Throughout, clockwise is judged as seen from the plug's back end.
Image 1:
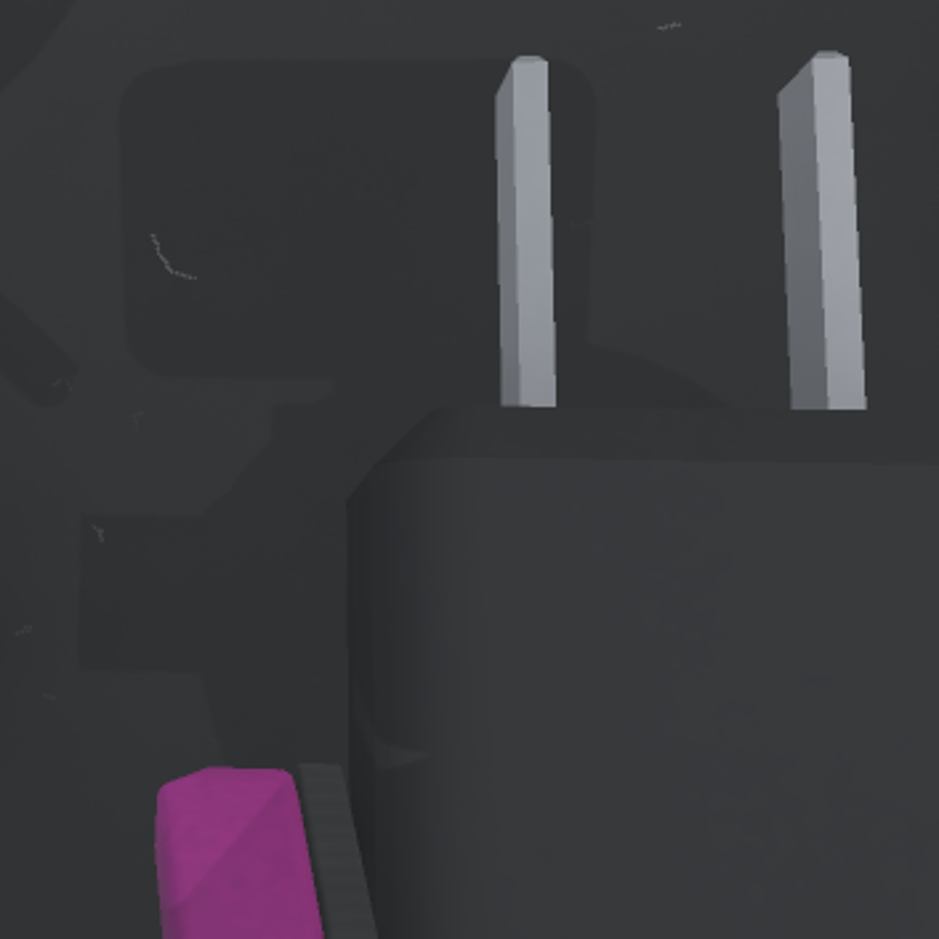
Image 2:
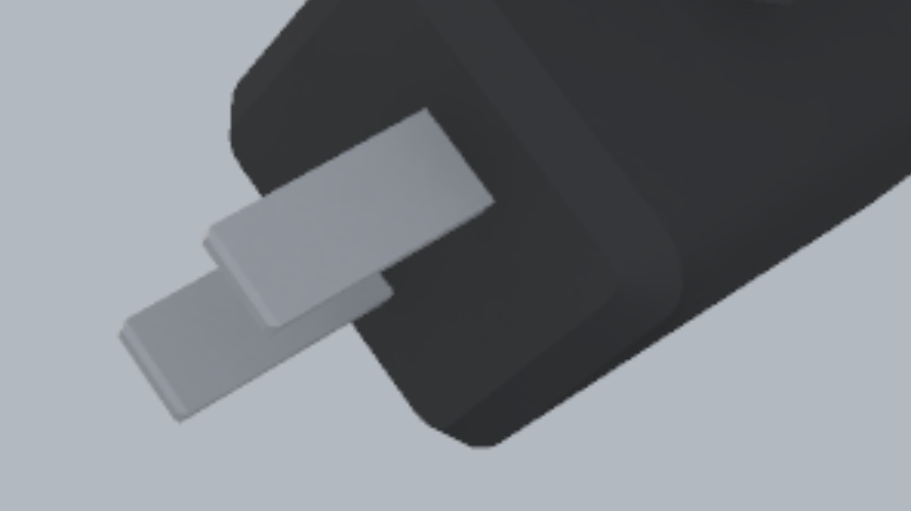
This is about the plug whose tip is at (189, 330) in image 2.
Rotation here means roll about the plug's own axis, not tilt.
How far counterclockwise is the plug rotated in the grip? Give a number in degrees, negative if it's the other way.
5
